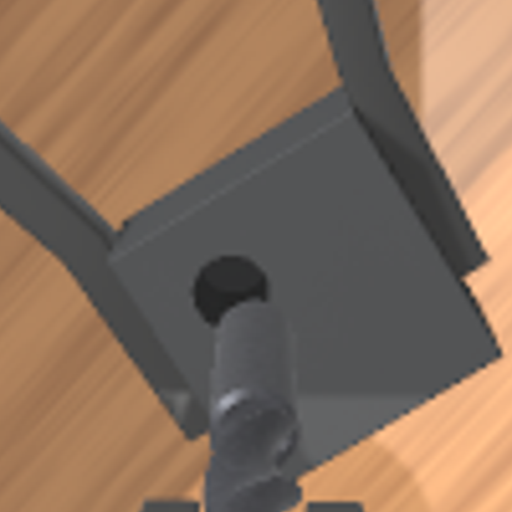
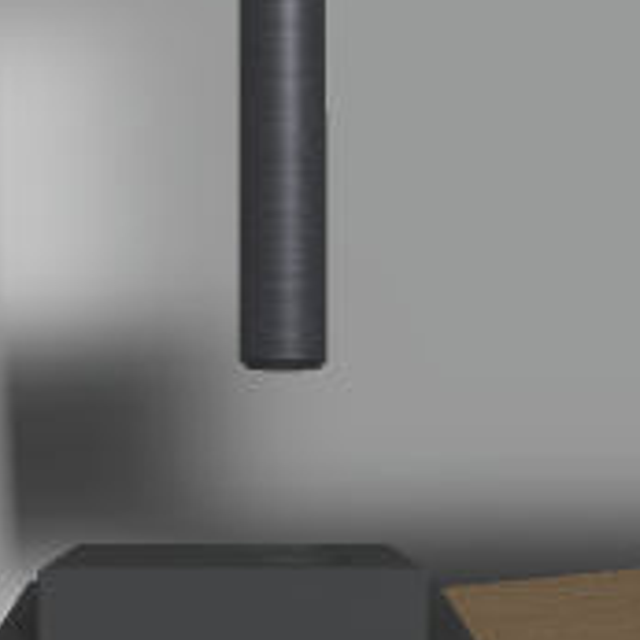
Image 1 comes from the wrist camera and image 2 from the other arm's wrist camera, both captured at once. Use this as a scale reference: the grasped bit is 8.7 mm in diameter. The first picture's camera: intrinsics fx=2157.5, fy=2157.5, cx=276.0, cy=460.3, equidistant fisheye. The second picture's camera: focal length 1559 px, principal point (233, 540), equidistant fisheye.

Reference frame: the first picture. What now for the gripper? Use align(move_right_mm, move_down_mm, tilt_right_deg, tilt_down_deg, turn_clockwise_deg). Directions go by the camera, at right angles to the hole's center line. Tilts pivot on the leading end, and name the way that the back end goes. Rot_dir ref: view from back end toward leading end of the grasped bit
align(-3.0, -1.1, 0, 0, 0)
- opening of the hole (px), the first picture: (231, 293)
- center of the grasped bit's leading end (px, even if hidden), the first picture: (255, 336)
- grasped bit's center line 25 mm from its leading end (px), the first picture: (254, 390)
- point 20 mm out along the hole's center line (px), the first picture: (228, 329)
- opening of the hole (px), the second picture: (303, 559)
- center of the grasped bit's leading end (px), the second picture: (283, 369)
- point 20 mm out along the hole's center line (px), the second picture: (303, 352)
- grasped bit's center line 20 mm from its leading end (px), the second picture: (282, 168)
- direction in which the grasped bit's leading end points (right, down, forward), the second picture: [0.00, 1.00, 0.06]
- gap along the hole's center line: 1.85 cm
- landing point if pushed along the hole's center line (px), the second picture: (282, 557)
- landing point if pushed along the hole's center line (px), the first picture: (255, 302)
